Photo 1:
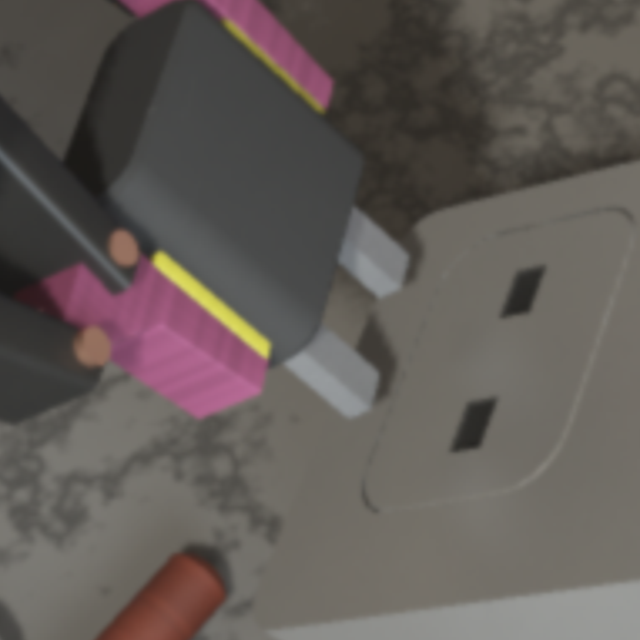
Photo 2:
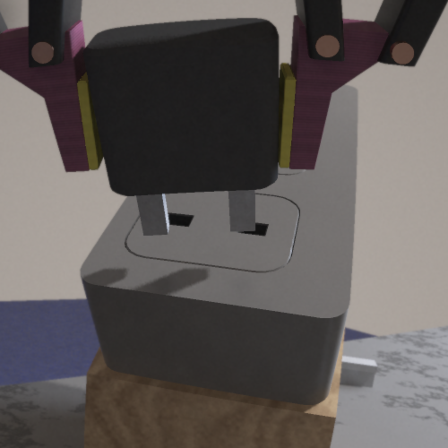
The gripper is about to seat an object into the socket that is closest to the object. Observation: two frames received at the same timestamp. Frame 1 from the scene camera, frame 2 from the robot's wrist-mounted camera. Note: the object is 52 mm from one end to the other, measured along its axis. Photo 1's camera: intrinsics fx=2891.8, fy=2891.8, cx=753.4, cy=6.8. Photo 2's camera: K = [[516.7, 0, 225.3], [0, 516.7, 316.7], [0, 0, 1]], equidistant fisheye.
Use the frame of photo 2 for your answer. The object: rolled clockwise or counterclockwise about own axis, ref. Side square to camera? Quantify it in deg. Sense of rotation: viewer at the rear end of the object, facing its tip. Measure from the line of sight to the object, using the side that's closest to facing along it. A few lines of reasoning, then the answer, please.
Across its tip, its midline runs from (144, 232) to (255, 227)
Square to the camera, that would run from (144, 235) to (254, 224)
So it's rolled about 5° clockwise
So: 5 degrees clockwise
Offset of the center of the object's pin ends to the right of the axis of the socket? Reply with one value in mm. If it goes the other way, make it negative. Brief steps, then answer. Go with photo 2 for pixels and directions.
Tip at (199, 229), socket at (214, 223)
Gap along the axis ≈ 8.6 mm
Pushed straight in, it lands at (201, 255)
Its miss has a component of 15.3 px left
Scale that way ≈ 3.63 px/mm
Offset = 15.3 / 3.63 = 4.2 mm
So: -4.2
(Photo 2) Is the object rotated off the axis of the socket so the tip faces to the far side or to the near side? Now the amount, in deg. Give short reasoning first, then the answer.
Tip at (199, 229)
50 mm back along its center line: (180, 38)
If it were straight, that would be at (189, 35)
The difference has a component of 1.8 px to the near side
At about 1.19 px/mm, that's 1.8 / 1.19 = 1.5 mm
Its rear end leans asin(1.5 / 50) = 2° that way, so its tip points to the far side
So: 2 degrees to the far side
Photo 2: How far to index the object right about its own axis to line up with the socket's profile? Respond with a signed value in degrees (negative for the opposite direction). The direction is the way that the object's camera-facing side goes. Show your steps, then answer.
Across its tip, its midline runs from (144, 232) to (255, 227)
Matched to the socket, that would run from (147, 224) to (254, 235)
So it's rolled about 13° right
So: -13
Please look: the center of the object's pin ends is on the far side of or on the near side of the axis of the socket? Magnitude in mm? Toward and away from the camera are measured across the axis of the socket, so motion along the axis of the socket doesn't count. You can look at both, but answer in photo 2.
14.3 mm to the near side
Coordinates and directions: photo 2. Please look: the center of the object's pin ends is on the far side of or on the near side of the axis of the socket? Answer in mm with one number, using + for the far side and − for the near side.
-14.3
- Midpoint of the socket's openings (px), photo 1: (498, 356)
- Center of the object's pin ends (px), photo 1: (382, 336)
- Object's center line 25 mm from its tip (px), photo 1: (257, 228)
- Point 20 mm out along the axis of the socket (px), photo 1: (404, 272)
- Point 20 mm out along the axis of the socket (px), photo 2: (213, 162)
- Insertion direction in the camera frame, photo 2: [0.01, 0.70, 0.72]
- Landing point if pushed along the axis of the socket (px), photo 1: (421, 371)
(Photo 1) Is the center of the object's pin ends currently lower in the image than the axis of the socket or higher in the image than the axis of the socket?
Lower
